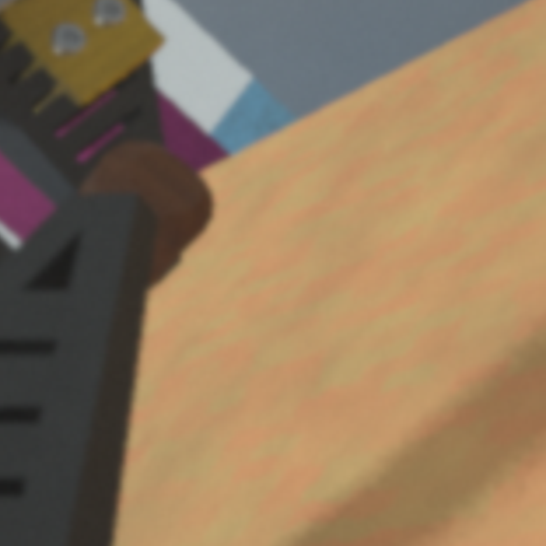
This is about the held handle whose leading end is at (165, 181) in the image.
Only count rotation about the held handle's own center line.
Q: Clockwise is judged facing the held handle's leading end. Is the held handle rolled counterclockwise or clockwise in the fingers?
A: Counterclockwise

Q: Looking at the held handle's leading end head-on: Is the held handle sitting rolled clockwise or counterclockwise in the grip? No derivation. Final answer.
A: Counterclockwise

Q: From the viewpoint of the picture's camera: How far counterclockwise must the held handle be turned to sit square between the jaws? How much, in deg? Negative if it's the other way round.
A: -9.1
